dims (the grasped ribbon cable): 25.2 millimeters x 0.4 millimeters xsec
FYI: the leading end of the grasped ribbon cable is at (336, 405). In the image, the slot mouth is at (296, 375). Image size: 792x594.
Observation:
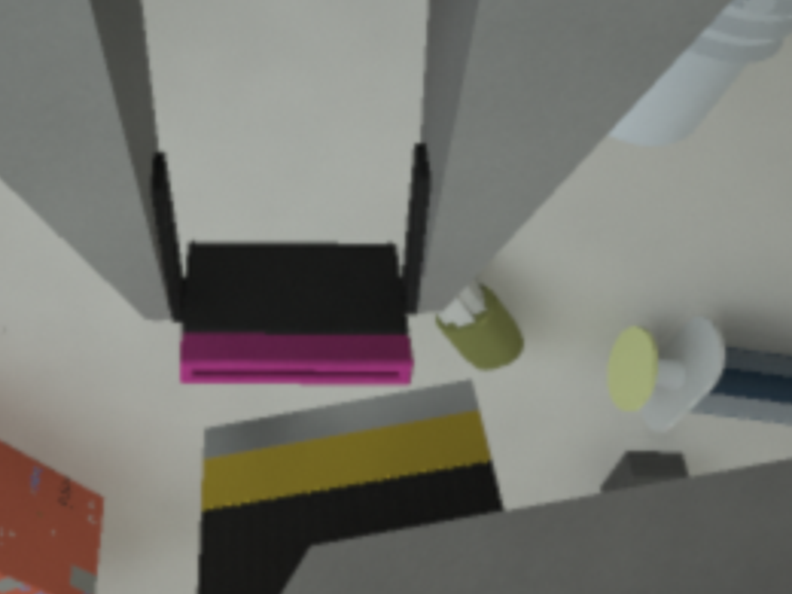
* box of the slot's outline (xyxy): [193, 371, 399, 378]
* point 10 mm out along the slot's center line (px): (298, 437)
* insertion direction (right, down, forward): [0.00, -0.70, 0.71]
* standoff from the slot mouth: 25 mm
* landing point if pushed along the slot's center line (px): (323, 233)

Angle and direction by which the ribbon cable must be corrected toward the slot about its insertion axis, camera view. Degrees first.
15° clockwise

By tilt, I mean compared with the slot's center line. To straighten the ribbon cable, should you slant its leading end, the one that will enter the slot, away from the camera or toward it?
toward

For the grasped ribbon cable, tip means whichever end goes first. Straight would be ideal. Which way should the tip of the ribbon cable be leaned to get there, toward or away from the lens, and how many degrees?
Toward the lens, 6°

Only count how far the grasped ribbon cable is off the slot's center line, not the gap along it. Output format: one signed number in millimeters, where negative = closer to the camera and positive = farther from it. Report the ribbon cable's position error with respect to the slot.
-23

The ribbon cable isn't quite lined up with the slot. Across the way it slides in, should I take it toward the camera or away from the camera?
away
